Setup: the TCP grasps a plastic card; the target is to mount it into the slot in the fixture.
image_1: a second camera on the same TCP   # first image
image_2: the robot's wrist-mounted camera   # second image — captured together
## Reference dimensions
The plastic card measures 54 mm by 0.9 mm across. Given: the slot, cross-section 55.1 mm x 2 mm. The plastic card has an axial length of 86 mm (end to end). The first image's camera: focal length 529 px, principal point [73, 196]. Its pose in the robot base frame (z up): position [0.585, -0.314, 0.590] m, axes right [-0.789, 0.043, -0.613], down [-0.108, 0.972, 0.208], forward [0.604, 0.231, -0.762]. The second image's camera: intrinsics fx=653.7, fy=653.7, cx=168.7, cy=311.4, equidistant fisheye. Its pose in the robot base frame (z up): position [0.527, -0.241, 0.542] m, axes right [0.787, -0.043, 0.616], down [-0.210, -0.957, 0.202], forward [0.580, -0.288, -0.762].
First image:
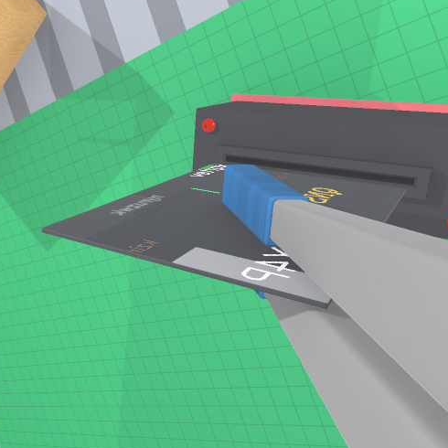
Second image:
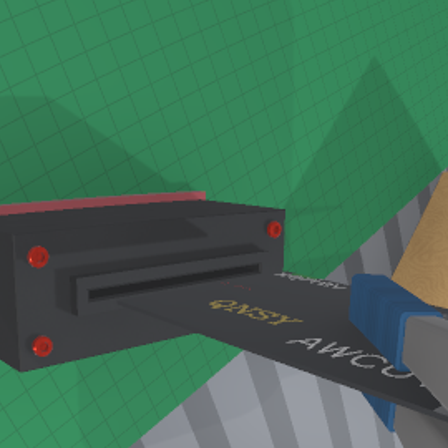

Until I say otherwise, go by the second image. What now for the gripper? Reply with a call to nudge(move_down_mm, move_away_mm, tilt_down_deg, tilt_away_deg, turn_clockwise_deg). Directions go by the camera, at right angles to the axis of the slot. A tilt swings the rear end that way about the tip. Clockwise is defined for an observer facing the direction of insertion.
nudge(0.3, -0.1, 0, 0, 0)
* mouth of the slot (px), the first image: [310, 169]
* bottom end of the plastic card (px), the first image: [300, 175]
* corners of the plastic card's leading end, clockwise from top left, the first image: [218, 163], [400, 187], [399, 191], [218, 166]
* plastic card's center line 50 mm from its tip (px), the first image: [237, 214]
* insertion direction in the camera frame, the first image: [0.61, -0.21, 0.76]
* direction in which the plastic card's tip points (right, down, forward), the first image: [0.61, -0.20, 0.76]
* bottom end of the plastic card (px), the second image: [210, 285]
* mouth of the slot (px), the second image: [183, 280]
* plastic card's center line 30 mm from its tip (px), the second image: [305, 311]
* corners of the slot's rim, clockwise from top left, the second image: [91, 291], [259, 264], [259, 271], [91, 299]
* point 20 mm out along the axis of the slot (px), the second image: [239, 294]
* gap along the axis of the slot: 10 mm
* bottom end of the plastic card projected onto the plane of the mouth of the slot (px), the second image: [184, 279]
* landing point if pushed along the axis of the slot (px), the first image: [309, 170]
